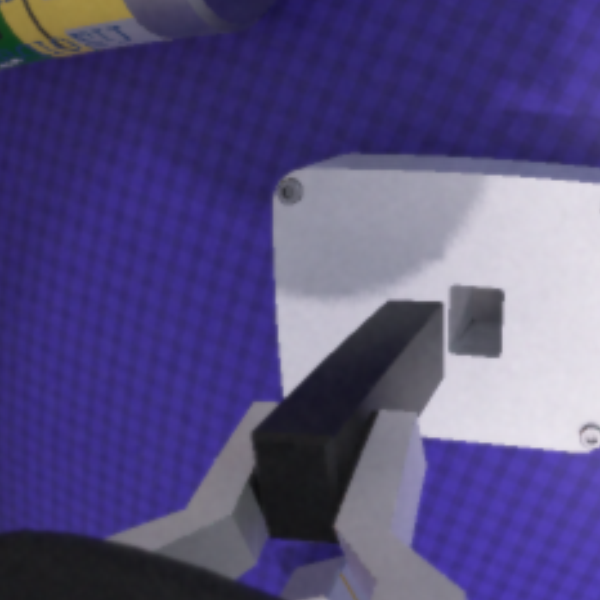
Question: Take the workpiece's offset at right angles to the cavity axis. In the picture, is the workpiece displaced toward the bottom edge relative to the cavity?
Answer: No

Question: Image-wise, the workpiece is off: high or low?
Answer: High

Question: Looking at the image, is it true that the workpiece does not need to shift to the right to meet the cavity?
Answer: No

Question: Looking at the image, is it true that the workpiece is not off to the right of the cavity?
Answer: Yes

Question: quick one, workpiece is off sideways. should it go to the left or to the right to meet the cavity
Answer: to the right

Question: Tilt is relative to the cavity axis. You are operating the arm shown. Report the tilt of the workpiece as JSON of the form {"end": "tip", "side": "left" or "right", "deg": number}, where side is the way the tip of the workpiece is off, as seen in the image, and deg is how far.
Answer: {"end": "tip", "side": "left", "deg": 2}

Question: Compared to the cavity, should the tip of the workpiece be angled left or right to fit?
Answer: Right.
